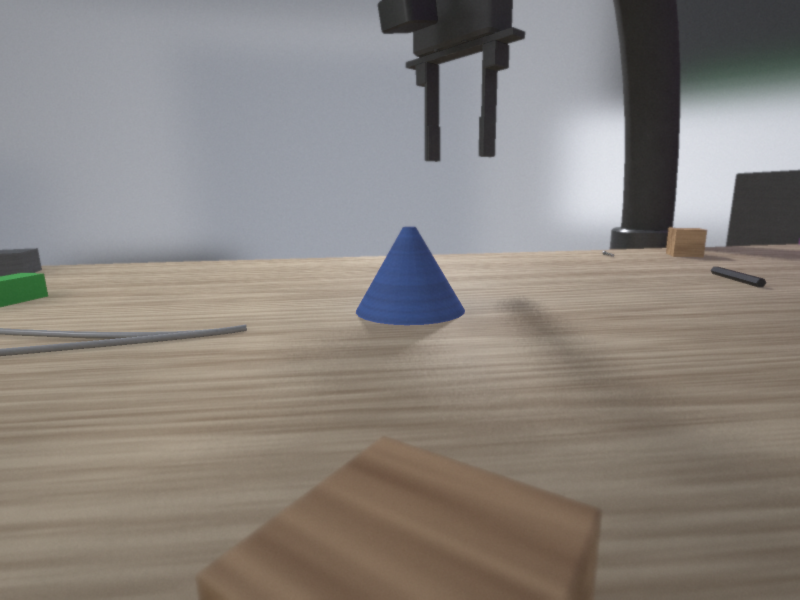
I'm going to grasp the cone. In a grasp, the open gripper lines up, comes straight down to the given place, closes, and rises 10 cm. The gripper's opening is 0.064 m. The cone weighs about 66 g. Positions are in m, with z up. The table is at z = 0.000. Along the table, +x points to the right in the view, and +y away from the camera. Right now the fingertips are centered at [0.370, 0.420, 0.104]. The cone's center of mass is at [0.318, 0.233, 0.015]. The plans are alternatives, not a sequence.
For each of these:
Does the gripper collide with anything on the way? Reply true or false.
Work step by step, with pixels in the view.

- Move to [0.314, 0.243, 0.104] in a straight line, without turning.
Path of the gripper's tip: [458, 159] to [401, 139]
Height above the table: 0.104 m to 0.104 m
Nothing is in the way.
Answer: false

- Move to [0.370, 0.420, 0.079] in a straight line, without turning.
Path of the gripper's tip: [458, 159] to [457, 186]
Height above the table: 0.104 m to 0.079 m
Nothing is in the way.
Answer: false

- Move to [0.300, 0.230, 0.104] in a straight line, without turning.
Path of the gripper's tip: [458, 159] to [376, 137]
Height above the table: 0.104 m to 0.104 m
Nothing is in the way.
Answer: false
